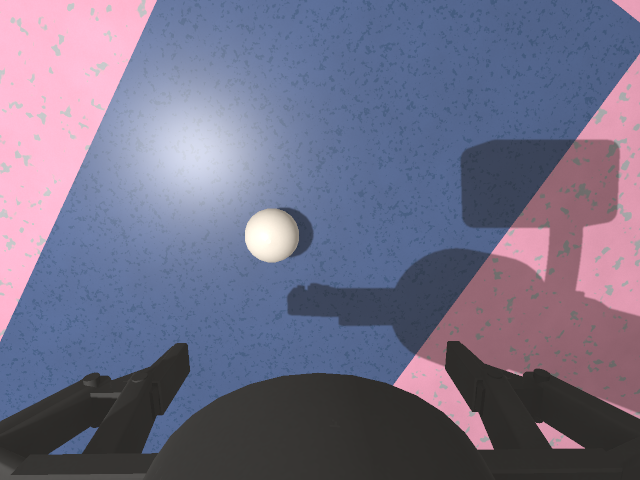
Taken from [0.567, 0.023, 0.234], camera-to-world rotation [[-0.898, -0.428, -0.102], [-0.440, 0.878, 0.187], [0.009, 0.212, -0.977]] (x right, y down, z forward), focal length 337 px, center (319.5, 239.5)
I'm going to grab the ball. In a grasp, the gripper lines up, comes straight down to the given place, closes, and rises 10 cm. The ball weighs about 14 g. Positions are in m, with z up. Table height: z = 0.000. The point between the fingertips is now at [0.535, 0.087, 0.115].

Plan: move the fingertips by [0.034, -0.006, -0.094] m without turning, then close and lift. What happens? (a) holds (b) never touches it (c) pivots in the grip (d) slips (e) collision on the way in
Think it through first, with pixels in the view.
Open fingertips: [197, 249] and [351, 248]
Their height above the table: 0.021 m
Way in: clear.
The fingers overlap it by 0.014 m from their tips.
Width at the pads: 0.033 m
Once gripped, the pads press on it about 20° from head-on.
Weight: about 14 g
Center of mass: [272, 235], 0.008 m horizontally from the middle of where it's gripped
The pads can hold that.
Answer: a

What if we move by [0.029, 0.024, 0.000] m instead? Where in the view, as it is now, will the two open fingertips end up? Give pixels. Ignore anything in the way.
[99, 377] and [352, 375]

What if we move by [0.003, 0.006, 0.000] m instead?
[175, 366] and [430, 364]
